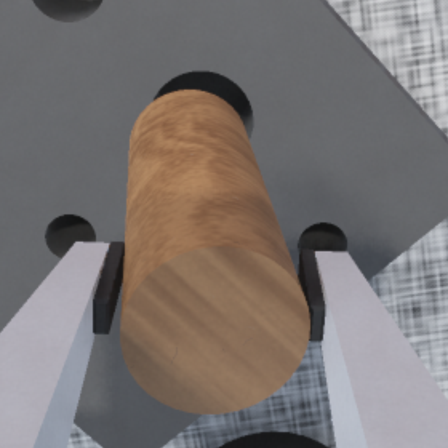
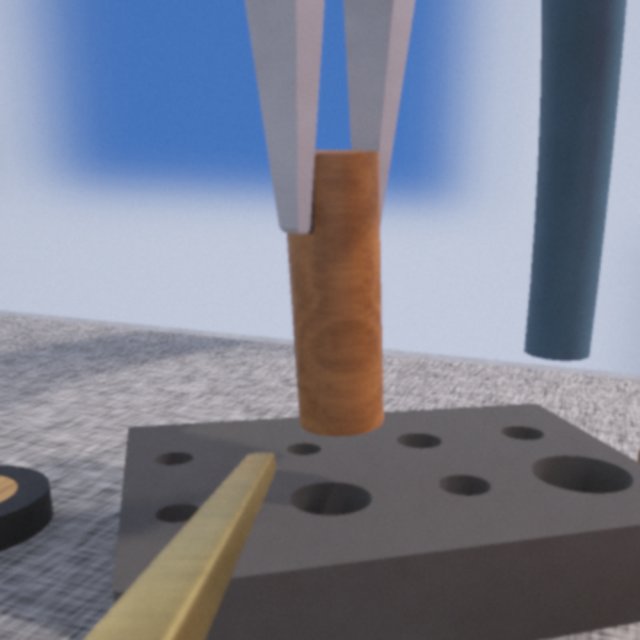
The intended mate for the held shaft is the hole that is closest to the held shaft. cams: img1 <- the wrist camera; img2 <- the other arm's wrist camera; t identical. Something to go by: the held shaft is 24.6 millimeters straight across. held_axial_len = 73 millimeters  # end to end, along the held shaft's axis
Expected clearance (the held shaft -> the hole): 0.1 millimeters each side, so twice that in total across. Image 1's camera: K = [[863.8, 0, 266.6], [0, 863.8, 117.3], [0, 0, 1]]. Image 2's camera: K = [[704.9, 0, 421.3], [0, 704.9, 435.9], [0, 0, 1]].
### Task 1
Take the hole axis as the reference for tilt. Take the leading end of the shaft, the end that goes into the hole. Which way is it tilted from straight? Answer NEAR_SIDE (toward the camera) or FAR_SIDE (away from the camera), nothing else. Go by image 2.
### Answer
FAR_SIDE
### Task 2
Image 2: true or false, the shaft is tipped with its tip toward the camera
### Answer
false
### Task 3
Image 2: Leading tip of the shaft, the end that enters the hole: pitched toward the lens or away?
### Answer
Away
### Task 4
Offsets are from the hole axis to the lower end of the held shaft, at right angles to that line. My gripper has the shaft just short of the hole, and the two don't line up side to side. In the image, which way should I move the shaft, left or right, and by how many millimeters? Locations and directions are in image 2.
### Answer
Left, 2.9 mm
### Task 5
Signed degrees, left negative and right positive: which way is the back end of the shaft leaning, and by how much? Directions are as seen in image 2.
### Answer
-3°
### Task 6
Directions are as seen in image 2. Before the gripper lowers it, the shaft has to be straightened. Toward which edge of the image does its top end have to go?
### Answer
Right
